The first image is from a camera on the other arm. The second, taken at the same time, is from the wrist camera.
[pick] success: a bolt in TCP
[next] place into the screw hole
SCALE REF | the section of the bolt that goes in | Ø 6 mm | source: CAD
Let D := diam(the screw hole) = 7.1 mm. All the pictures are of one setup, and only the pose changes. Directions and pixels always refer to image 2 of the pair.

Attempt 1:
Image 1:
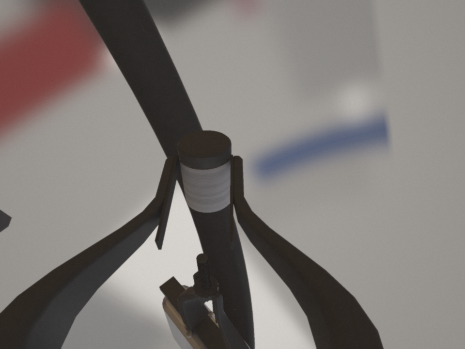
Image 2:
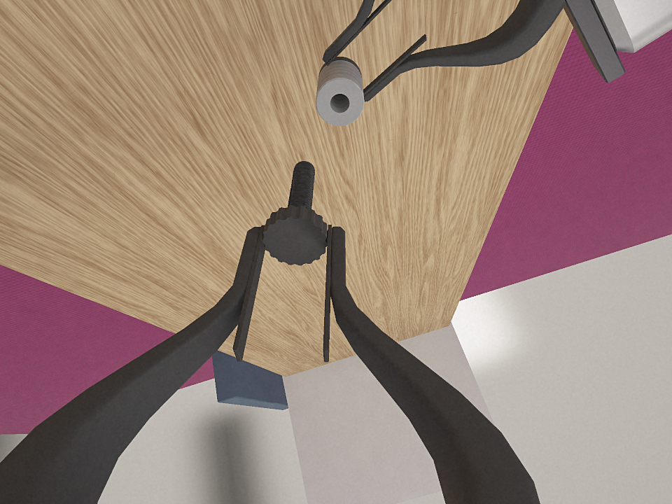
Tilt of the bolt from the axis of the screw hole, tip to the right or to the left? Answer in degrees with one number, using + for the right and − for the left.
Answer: 0

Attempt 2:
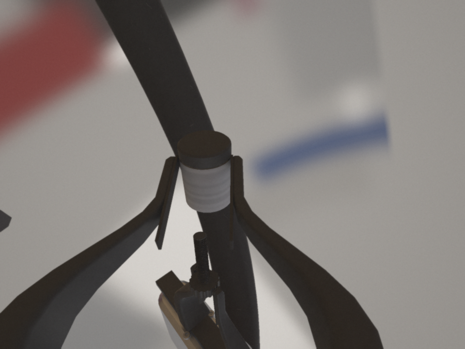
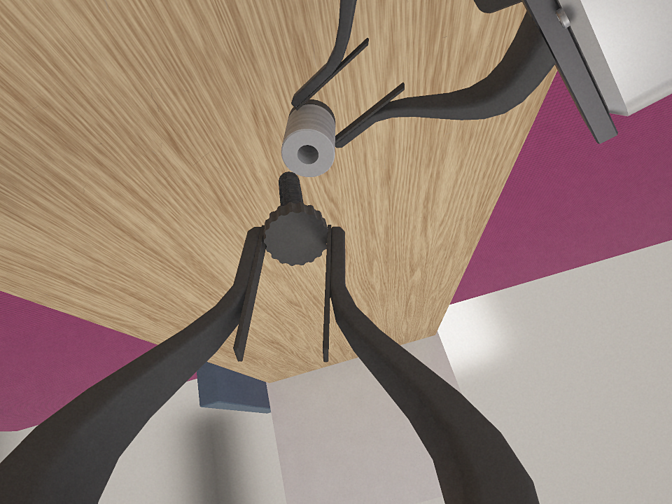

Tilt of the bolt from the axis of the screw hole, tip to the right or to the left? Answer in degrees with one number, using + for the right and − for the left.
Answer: -8

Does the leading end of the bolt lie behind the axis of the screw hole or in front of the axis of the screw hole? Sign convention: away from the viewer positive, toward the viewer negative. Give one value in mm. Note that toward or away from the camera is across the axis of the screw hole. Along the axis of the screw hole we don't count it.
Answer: -3.4

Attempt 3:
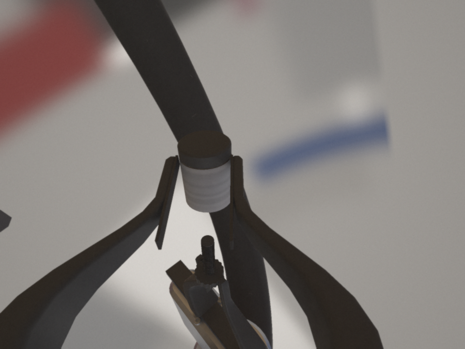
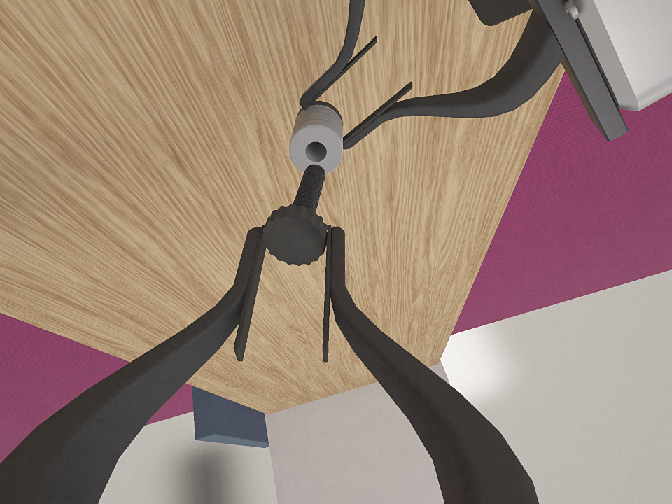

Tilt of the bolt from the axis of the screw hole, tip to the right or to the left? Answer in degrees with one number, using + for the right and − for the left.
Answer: 6

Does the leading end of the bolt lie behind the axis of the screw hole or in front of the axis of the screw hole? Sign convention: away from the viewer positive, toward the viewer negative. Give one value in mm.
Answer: -3.8

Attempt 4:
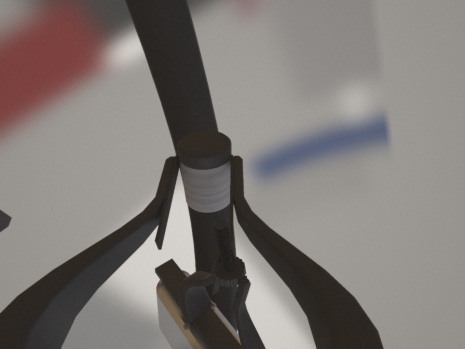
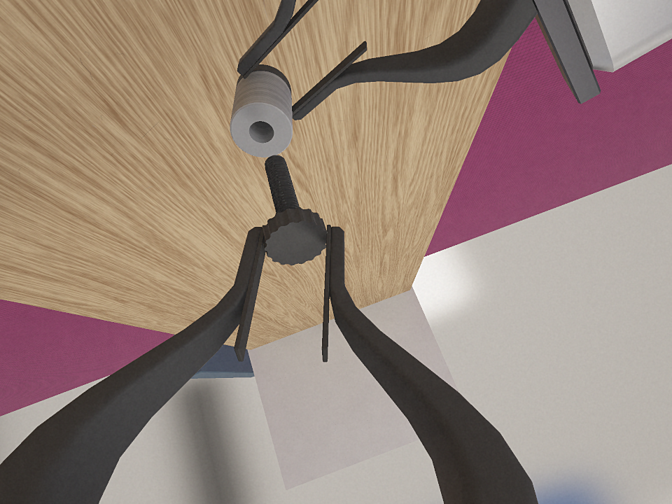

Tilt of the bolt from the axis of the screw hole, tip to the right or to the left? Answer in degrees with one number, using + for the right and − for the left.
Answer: -10

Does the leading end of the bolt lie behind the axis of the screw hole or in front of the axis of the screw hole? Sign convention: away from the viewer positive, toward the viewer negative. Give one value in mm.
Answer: 0.9

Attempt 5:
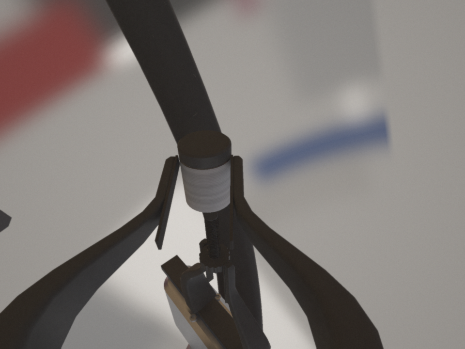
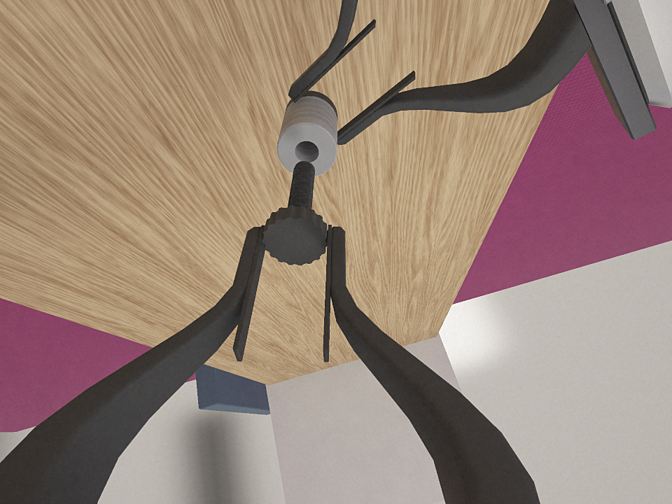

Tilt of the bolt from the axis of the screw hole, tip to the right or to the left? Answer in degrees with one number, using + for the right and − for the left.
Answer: 0

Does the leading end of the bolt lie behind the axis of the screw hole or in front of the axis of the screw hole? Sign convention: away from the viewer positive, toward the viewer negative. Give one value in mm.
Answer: 0.0
